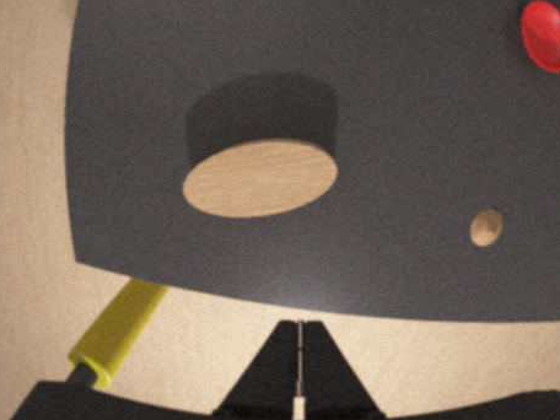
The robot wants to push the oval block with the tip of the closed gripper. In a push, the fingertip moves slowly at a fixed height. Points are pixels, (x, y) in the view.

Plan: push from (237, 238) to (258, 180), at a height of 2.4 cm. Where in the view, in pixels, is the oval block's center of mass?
(259, 177)

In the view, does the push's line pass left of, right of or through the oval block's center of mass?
Through it

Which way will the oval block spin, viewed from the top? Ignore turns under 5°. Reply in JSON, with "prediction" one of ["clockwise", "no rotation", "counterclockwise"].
{"prediction": "no rotation"}
